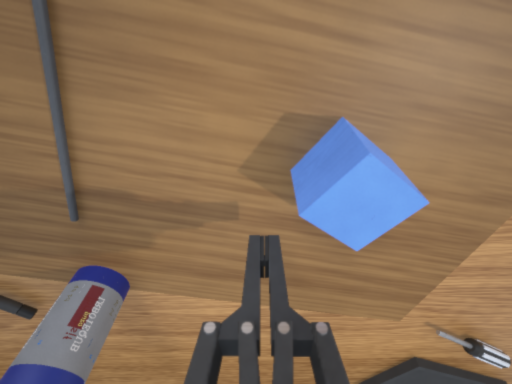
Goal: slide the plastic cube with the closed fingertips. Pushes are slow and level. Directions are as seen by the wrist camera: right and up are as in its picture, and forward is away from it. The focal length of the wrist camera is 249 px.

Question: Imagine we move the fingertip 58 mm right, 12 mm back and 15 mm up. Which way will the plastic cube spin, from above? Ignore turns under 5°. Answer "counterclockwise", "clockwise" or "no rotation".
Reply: counterclockwise

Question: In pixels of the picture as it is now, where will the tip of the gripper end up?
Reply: [369, 221]

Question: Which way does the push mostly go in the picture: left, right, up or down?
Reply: right
